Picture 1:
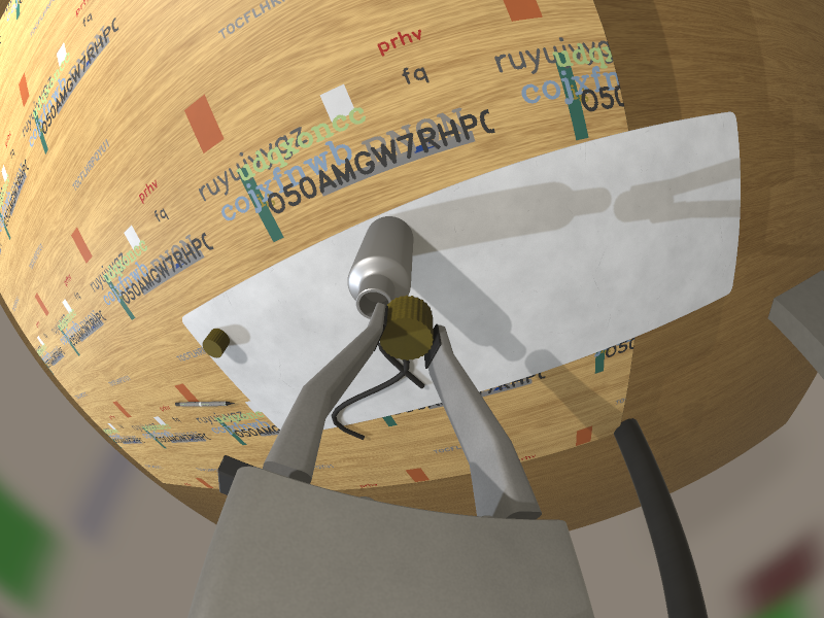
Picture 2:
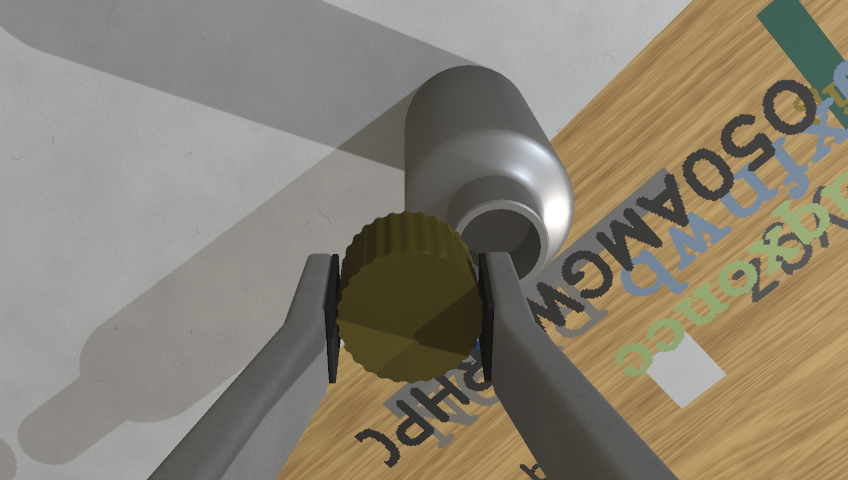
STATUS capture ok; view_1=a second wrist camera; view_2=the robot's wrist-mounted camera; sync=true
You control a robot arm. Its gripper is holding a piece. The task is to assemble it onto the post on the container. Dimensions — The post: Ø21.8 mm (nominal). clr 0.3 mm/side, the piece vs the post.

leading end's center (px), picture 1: [408, 316]
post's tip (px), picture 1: [374, 305]
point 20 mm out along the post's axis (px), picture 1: [369, 325]
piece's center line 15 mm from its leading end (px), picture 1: [406, 332]
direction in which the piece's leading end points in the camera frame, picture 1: [0.05, -0.54, 0.84]
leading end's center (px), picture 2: [407, 273]
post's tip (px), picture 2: [499, 248]
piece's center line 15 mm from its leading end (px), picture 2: [409, 303]
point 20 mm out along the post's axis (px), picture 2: [509, 286]
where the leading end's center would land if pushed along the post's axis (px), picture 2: [407, 264]
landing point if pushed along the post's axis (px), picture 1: [408, 311]
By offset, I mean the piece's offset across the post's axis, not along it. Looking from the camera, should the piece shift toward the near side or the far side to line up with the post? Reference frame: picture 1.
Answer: Near side
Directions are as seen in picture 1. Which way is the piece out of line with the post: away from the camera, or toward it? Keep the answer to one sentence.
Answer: It is out of line away from the camera.
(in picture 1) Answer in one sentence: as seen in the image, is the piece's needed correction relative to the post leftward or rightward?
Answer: Its needed correction is leftward.
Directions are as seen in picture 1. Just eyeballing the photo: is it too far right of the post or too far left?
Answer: It's too far right.
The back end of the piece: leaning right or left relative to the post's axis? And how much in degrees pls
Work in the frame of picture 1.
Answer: 1° left
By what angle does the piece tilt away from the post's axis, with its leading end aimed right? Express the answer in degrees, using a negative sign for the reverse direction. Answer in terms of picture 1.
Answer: +1
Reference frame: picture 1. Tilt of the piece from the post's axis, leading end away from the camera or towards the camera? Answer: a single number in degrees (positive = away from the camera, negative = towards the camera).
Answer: 0
